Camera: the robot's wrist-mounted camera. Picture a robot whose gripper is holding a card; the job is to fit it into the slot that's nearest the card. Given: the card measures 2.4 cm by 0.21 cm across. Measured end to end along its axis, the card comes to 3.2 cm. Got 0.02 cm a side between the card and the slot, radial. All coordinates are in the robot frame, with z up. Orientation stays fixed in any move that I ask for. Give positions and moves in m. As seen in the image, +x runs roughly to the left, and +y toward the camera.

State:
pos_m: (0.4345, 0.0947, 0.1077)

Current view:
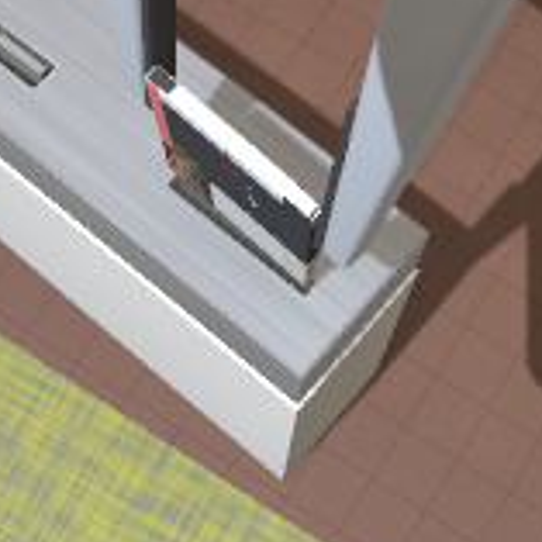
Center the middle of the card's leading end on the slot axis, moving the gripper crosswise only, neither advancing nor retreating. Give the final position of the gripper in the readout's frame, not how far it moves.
(0.4346, 0.0948, 0.1077)
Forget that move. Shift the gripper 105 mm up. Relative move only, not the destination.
(0.0000, 0.0000, 0.1050)
